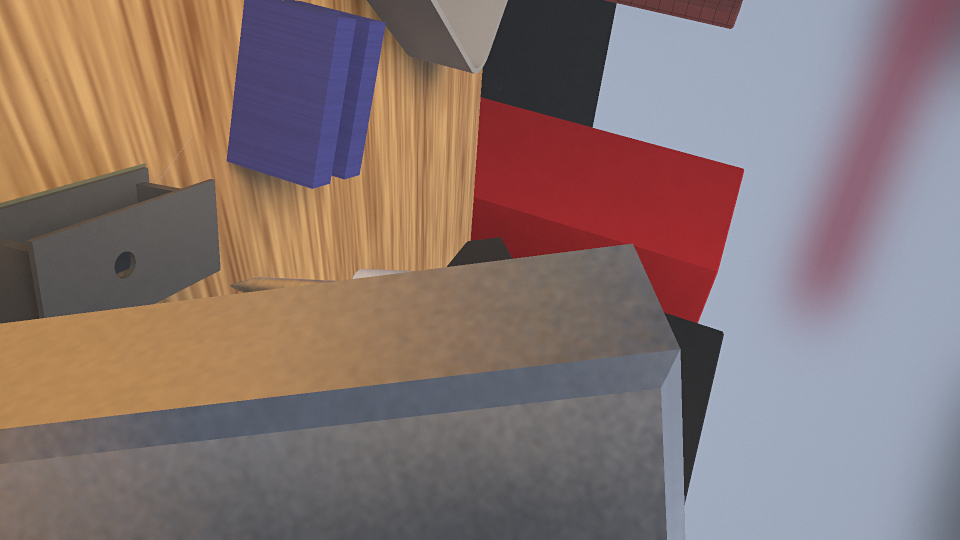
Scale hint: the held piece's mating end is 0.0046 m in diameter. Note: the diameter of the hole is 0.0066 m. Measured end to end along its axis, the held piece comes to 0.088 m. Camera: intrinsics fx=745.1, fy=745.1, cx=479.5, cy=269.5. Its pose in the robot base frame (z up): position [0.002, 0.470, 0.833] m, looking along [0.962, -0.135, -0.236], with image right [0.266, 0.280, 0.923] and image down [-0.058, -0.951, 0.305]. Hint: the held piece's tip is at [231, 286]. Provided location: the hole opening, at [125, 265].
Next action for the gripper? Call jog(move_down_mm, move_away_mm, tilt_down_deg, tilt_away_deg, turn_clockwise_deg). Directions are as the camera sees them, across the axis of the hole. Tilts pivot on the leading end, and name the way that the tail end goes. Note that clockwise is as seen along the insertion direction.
jog(0.7, 0.3, 8, 6, 0)
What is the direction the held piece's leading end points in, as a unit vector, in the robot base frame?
[0.11, -0.27, -0.95]
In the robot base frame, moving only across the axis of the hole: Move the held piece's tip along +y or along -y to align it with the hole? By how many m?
-y, 0.0007 m
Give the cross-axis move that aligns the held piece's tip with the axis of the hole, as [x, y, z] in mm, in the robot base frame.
[0.1, -0.7, 0.1]
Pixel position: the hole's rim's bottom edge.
[121, 278]
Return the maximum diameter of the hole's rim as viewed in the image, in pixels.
28 px
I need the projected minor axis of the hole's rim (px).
20 px
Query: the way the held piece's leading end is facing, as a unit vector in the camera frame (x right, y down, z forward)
[-0.93, -0.04, 0.37]
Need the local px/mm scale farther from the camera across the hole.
3.1
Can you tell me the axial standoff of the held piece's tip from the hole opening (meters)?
0.0294 m
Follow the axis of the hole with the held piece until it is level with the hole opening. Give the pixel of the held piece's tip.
[125, 262]
